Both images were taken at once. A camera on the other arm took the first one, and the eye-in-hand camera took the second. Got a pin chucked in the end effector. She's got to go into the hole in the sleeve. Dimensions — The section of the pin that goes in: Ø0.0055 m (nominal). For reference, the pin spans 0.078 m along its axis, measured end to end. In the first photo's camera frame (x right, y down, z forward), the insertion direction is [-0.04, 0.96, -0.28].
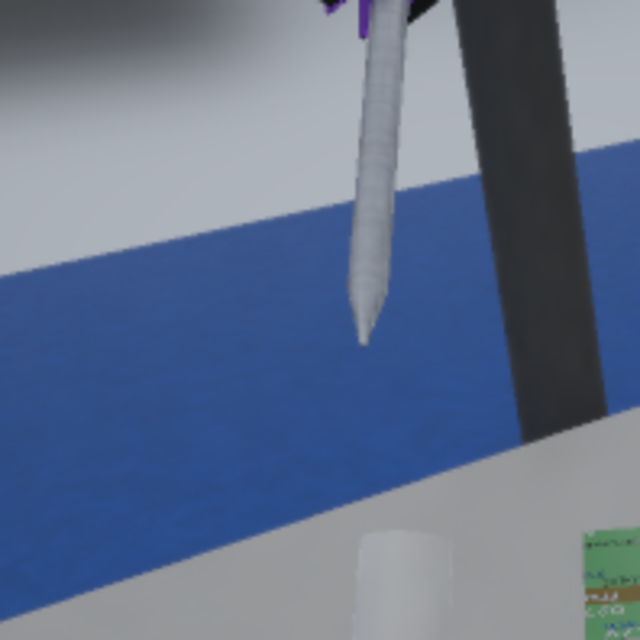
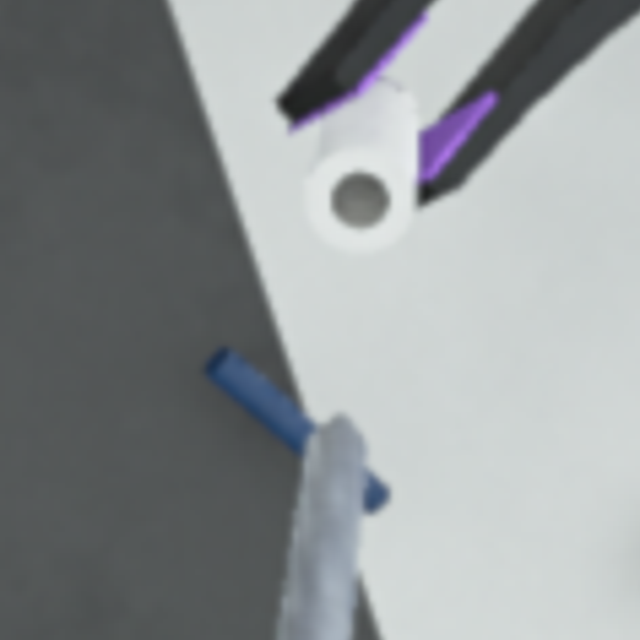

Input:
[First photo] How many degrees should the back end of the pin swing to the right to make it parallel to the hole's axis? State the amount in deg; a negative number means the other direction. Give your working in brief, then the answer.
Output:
Leading end at (363, 345)
50 mm back along its center line: (388, 23)
If it were straight, that would be at (388, 23)
The difference has a component of 0.0 px to the left
At about 7.01 px/mm, that's 0.0 / 7.01 = 0.0 mm
Its back end leans asin(0.0 / 50) = 0° that way
Final answer: 0
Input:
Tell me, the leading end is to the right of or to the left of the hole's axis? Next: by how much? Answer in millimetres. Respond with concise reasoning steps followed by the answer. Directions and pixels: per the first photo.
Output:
Leading end at (363, 345), hole at (407, 542)
Gap along the axis ≈ 29.0 mm
Pushed straight in, it lands at (346, 556)
Its miss has a component of 59.3 px to the left
Scale that way ≈ 8.12 px/mm
Offset = 59.3 / 8.12 = 7.3 mm
Final answer: left, 7.3 mm
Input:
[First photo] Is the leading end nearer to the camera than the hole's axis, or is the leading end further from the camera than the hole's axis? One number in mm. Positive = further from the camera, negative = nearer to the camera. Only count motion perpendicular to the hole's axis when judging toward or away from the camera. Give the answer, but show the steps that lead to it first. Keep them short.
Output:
The first photo: leading end at (363, 345), hole at (407, 542)
The second photo: leading end at (341, 415), hole at (360, 200)
Let g be the gap along the axis, d the offset away from the first photo's camera, and s the offset to the right in the first photo
s ≈ -7.3 mm
In the first photo it looks 25.8 mm out along the axis: 0.97 g - 0.25 d - 0.01 s = 25.8
In the second photo it looks 19.9 mm out along the axis: 0.3 g + 0.8 d - 0.53 s = 19.9
Solving: g = 28.9 mm, d = 9.2 mm
Final answer: 9.2
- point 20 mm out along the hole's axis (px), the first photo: (417, 387)
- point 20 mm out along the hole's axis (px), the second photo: (351, 263)
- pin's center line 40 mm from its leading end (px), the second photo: (316, 620)
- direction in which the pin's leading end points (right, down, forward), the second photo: [-0.02, -0.37, 0.93]
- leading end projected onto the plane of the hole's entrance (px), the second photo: (354, 308)
